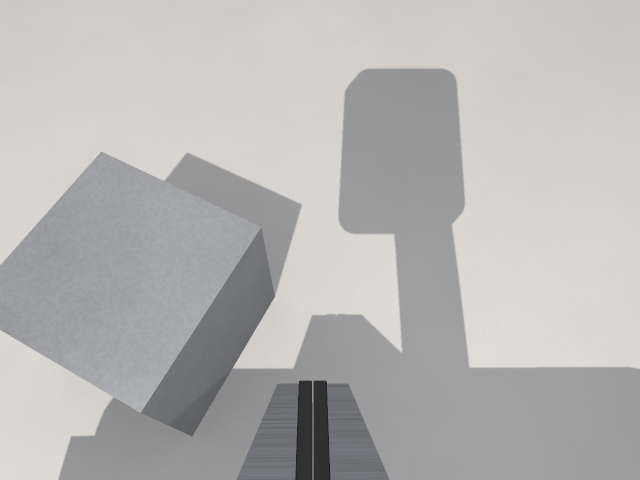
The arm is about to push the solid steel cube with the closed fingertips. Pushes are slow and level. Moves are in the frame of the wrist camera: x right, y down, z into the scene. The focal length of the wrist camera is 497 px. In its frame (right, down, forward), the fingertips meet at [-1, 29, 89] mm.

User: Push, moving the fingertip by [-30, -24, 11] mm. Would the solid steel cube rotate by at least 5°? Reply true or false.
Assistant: true

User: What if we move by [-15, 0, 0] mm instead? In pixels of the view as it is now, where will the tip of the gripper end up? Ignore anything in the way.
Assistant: [228, 403]

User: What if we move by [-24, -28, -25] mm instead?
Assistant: [124, 247]

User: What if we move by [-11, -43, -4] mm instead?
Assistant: [245, 159]
